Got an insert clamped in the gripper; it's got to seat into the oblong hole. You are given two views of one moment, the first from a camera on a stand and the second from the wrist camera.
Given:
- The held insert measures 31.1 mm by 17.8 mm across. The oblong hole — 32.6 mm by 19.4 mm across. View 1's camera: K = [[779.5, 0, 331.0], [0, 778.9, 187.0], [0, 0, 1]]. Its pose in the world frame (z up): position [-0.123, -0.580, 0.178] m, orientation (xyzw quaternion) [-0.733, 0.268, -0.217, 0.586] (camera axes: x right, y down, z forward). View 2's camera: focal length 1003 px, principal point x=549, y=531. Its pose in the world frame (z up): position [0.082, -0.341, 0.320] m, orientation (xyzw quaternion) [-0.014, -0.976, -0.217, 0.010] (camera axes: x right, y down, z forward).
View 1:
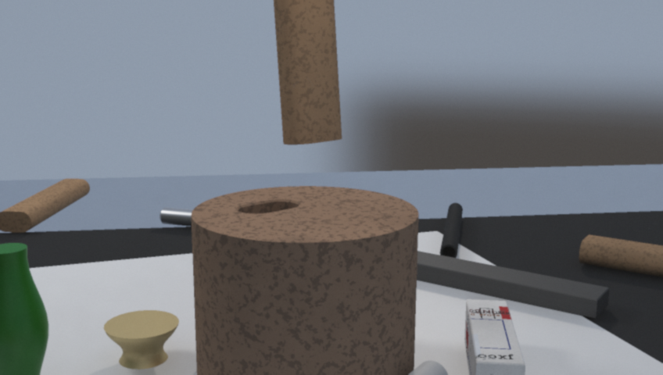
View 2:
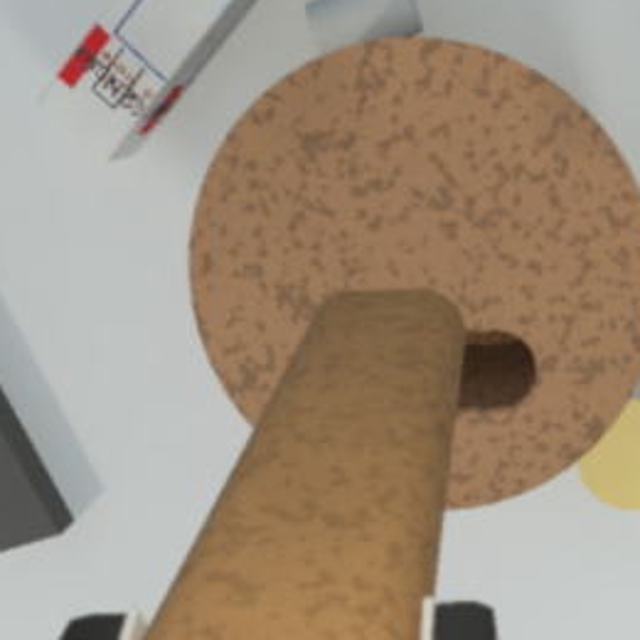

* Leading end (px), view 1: x=313, y=141
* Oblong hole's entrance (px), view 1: x=268, y=206
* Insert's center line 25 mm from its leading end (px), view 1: x=309, y=88
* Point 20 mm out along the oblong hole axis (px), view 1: x=268, y=166
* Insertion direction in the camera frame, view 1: [0.00, 0.98, 0.22]
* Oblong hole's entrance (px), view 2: x=469, y=371
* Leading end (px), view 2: x=389, y=332
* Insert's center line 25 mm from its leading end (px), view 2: x=374, y=378
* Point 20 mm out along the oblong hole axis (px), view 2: x=465, y=396
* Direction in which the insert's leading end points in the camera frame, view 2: [-0.03, -0.50, 0.86]
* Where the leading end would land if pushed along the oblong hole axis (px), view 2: x=406, y=297
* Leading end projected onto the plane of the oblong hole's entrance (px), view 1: x=313, y=208
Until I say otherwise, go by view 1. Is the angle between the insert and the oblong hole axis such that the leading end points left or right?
Right
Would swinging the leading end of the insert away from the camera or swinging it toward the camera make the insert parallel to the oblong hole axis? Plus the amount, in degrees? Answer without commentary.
4° away
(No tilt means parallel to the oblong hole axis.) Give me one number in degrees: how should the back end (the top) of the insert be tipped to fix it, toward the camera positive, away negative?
+4°
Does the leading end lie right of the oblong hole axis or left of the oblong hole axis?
Right
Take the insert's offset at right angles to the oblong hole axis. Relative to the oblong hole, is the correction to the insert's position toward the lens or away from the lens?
Away from the lens
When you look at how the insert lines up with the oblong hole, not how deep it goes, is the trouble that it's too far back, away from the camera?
No
